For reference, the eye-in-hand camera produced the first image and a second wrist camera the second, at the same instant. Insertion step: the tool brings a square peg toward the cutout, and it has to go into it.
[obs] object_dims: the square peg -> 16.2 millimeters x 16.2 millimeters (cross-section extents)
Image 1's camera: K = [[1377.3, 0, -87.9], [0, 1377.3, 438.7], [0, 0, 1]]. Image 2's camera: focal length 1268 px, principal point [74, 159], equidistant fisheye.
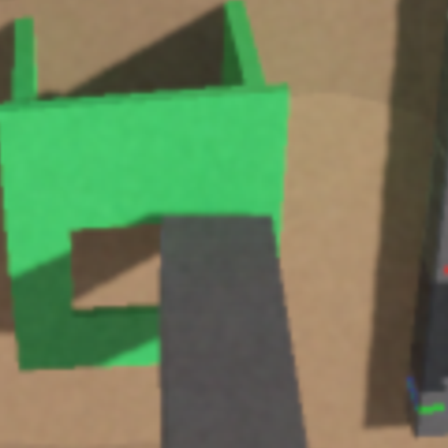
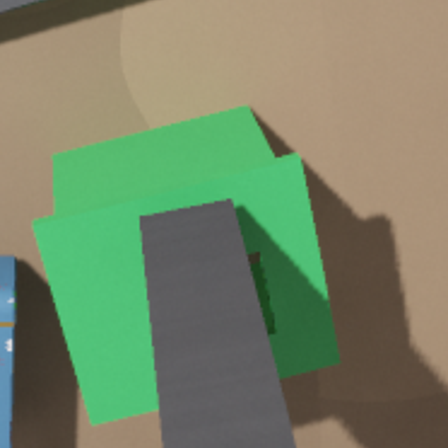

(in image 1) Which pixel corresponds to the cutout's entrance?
[125, 271]
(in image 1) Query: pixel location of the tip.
[213, 260]
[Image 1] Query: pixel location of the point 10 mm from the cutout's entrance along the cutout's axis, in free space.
[128, 308]
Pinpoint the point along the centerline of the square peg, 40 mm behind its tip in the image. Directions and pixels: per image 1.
[226, 419]
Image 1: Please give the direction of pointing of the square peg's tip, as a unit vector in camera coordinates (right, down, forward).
[0.13, -0.62, 0.77]
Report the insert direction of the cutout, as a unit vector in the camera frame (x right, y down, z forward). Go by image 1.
[0.07, -0.65, 0.75]
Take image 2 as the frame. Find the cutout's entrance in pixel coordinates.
[223, 304]
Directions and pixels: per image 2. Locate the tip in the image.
[193, 248]
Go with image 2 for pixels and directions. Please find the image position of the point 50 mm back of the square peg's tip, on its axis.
[222, 412]
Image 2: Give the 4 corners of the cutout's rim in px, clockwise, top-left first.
[167, 274], [259, 251], [277, 332], [187, 355]
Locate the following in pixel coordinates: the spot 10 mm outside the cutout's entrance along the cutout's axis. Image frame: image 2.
[231, 329]
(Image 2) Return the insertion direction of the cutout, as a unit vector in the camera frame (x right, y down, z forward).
[-0.03, -0.33, 0.94]
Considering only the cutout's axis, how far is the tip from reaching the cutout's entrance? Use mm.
2.8 mm
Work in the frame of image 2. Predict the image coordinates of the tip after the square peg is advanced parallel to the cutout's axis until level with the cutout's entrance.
[191, 242]
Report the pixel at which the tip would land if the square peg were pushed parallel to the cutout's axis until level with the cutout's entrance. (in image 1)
[211, 250]
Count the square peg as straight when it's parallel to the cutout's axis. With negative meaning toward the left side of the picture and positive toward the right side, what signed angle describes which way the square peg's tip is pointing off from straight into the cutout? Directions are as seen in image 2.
+3°
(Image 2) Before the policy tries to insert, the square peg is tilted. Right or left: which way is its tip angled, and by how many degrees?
Right, 3 degrees
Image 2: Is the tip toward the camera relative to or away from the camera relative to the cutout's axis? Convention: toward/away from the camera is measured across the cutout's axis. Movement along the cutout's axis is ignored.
toward
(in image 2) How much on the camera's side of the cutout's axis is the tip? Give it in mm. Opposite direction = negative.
13.5
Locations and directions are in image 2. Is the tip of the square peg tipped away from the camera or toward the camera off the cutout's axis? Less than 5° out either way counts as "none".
none
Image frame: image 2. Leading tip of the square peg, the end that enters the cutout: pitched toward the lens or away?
Toward the lens
